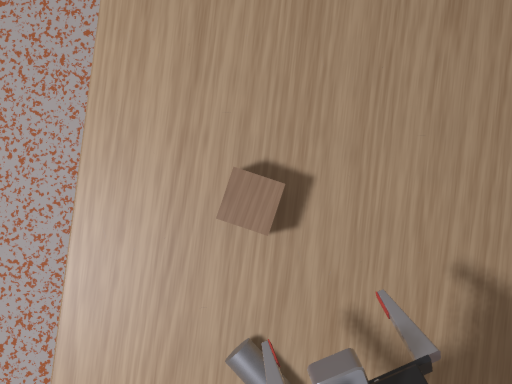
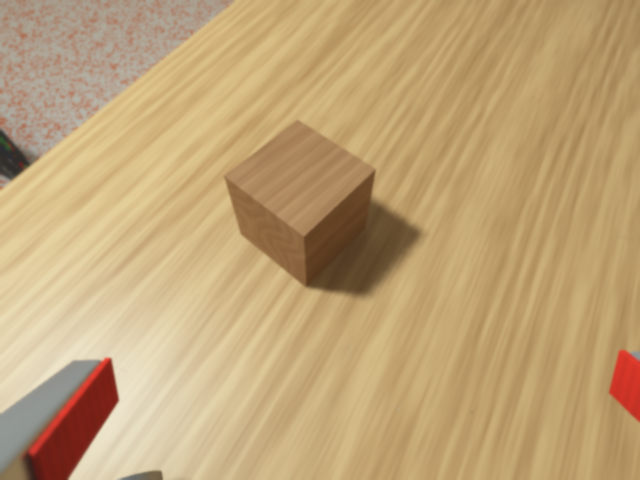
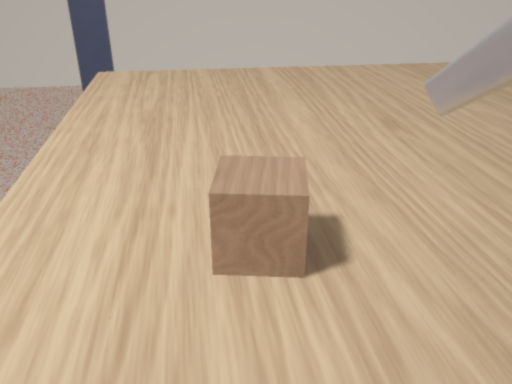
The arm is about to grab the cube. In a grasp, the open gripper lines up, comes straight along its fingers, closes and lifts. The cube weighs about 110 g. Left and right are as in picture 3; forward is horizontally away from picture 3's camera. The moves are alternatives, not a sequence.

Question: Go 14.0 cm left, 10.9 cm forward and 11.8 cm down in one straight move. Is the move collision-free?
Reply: No

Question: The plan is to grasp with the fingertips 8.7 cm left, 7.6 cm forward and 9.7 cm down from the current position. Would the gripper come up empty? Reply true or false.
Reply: true

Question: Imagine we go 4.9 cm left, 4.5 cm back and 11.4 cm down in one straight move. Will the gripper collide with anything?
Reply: No.

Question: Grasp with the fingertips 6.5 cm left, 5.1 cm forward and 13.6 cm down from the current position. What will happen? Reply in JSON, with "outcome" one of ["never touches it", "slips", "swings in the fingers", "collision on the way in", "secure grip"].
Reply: {"outcome": "collision on the way in"}

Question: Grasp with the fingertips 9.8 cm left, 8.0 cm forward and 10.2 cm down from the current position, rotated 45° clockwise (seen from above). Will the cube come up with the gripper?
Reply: Yes.

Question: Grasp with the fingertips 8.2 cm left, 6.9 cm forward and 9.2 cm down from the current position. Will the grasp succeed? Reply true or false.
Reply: false

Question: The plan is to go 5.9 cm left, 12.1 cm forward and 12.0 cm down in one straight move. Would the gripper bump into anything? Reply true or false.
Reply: true

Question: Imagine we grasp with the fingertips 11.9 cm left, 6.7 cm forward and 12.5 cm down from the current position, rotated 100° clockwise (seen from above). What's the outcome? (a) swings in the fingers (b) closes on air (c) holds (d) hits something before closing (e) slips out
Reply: e

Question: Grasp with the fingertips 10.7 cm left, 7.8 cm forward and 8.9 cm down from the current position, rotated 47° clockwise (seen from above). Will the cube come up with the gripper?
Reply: Yes.

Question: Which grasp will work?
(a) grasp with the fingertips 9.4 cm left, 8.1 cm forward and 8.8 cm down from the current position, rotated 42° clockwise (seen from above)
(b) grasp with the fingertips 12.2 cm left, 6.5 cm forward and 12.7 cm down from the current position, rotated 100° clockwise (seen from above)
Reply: (a)

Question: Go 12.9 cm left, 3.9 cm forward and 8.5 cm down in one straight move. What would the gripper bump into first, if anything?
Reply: The cube

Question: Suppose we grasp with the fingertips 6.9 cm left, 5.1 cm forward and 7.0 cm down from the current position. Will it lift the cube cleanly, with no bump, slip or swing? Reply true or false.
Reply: false
